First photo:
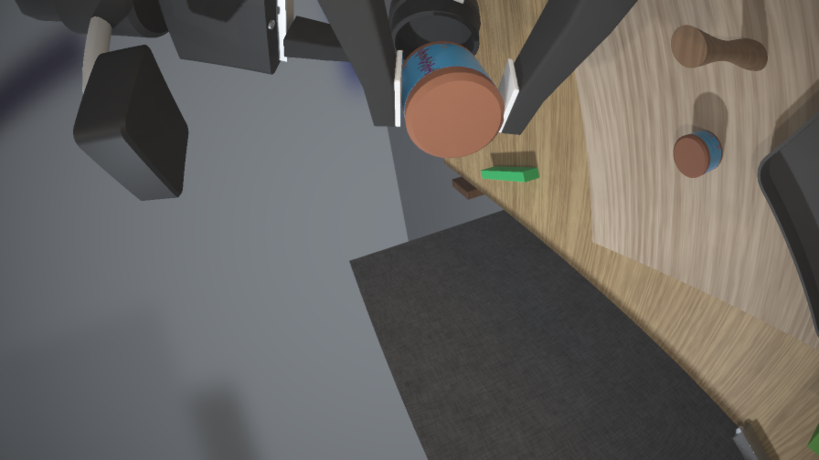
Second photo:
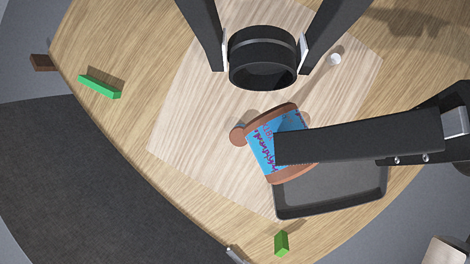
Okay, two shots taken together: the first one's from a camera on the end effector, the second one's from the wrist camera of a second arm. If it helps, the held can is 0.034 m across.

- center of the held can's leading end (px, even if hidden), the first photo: (439, 77)
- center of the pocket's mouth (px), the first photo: (434, 44)
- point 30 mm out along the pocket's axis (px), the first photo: (434, 96)
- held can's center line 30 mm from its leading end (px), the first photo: (454, 113)
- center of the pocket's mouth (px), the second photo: (263, 79)
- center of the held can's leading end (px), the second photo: (267, 115)
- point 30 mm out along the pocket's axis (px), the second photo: (263, 129)
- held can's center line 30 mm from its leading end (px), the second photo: (292, 162)
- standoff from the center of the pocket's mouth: 21.6 mm
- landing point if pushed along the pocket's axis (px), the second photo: (266, 80)
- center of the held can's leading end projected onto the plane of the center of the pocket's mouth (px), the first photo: (439, 41)
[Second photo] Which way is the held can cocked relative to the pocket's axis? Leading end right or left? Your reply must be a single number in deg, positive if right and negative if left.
-27
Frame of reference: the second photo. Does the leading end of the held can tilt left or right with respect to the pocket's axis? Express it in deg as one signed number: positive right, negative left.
-27
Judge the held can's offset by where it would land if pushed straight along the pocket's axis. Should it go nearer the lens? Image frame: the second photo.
Yes
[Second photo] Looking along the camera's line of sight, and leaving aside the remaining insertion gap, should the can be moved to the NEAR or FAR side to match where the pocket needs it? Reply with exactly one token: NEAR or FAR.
NEAR
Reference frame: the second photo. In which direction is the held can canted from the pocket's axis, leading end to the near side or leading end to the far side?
near side
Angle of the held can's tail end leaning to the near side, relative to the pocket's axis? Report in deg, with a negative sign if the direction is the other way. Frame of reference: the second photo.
-5
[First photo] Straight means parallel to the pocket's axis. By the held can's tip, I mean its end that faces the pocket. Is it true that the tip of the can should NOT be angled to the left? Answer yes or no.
yes
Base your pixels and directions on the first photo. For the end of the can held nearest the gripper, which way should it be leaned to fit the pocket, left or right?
left
